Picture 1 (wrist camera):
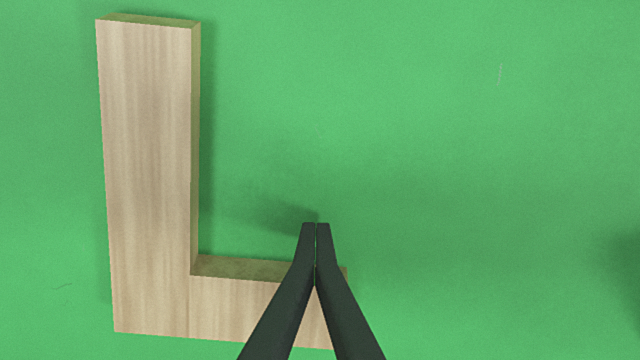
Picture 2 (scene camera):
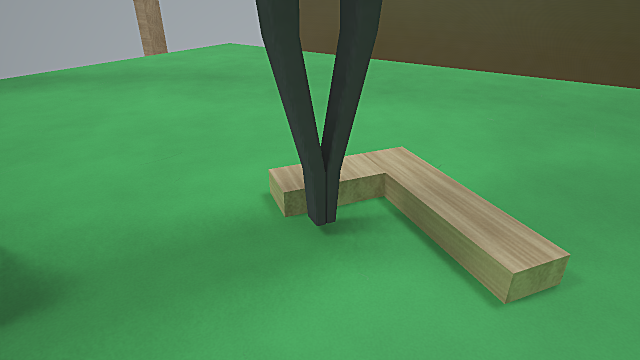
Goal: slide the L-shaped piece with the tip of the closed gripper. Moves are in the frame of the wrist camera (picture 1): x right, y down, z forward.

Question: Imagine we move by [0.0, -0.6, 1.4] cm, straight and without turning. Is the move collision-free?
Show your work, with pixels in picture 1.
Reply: Path of the gripper's tip: [315, 235] to [316, 213]
Height above the table: 0.5 cm to -1.0 cm
After 0.5 cm, a finger hits the table at [316, 216].
Answer: No

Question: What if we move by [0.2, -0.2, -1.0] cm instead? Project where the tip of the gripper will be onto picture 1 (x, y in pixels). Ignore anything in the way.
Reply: [322, 232]
